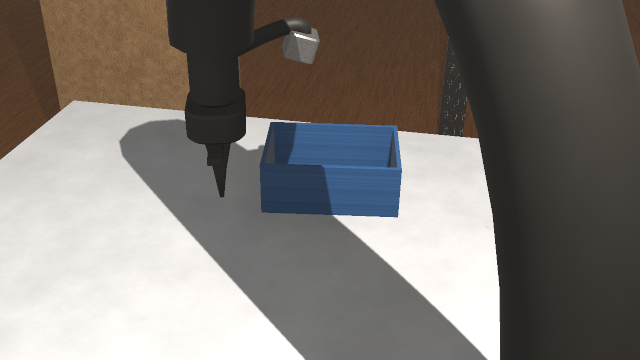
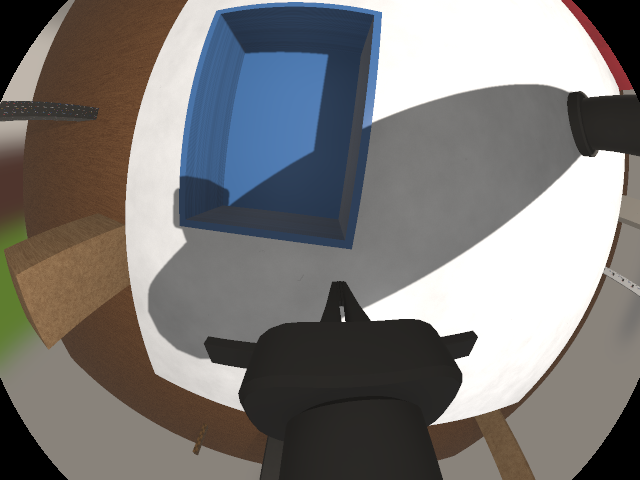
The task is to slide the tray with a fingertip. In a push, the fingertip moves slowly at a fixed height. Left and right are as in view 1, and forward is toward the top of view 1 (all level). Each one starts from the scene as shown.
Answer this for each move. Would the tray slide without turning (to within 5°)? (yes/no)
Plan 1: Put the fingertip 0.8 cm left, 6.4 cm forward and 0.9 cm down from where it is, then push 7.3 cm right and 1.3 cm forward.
no
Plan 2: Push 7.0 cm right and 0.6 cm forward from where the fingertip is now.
no
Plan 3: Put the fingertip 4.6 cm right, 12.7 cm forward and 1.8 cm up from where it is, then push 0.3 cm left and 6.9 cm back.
no
